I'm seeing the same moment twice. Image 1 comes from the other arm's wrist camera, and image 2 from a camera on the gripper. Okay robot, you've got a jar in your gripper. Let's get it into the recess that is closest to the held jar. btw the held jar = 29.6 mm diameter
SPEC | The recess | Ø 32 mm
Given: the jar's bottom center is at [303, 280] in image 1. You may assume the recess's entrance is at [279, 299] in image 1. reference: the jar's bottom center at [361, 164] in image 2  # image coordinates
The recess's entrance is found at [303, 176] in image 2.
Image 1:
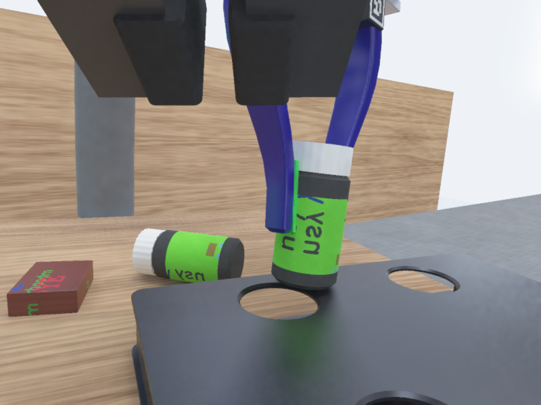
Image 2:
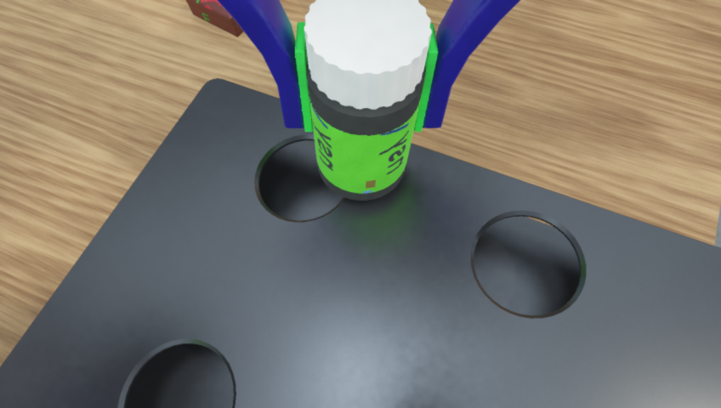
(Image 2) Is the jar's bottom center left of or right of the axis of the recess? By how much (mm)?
Right, 20 mm
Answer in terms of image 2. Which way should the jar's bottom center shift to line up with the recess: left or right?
Left
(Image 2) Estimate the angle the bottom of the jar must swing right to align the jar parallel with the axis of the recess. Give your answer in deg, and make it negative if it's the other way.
6
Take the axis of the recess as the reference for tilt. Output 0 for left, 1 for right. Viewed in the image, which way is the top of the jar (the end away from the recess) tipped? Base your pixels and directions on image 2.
1
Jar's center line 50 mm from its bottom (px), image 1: [317, 170]
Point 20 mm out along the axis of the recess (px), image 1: [282, 252]
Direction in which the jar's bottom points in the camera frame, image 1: [-0.12, 0.99, 0.11]
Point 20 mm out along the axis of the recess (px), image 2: [290, 145]
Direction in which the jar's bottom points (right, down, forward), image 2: [-0.03, 0.43, 0.90]
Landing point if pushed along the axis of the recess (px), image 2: [361, 166]
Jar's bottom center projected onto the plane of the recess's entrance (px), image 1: [302, 283]
